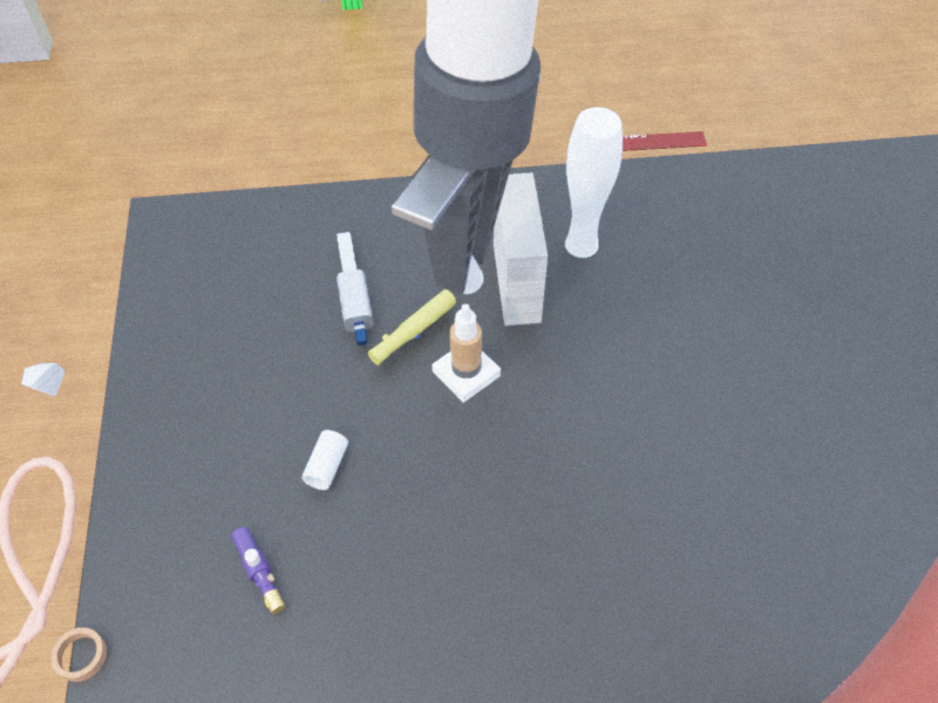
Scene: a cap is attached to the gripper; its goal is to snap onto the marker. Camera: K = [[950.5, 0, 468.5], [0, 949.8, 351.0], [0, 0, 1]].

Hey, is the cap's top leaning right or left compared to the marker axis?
Left
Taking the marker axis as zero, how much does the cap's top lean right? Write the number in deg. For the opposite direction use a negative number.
-15
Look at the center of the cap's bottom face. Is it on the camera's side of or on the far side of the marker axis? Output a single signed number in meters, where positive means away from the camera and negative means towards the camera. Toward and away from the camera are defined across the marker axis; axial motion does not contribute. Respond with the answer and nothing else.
-0.003
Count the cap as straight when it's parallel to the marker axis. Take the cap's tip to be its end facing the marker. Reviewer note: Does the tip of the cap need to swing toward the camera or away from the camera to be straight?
The tip needs to swing 11° toward the camera.
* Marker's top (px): [465, 306]
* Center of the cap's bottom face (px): [468, 280]
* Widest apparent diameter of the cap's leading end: 31 px
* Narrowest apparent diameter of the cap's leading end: 26 px
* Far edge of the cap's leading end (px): [467, 266]
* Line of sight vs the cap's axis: 31°
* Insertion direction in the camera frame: [0.01, 0.56, 0.83]
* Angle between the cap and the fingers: 23°
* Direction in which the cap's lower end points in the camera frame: [0.26, 0.38, 0.89]
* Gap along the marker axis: 0.032 m
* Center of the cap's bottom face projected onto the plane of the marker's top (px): [469, 310]
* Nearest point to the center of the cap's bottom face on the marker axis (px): [465, 276]
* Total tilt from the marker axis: 19°
